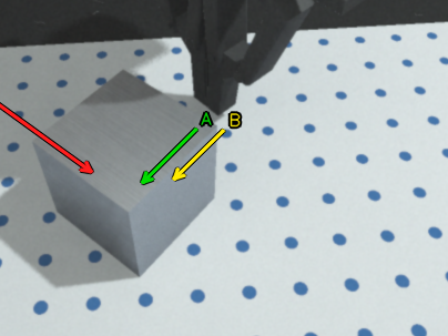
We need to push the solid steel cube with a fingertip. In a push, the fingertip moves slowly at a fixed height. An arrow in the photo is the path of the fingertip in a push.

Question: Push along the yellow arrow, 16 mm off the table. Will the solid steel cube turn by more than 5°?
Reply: Yes.
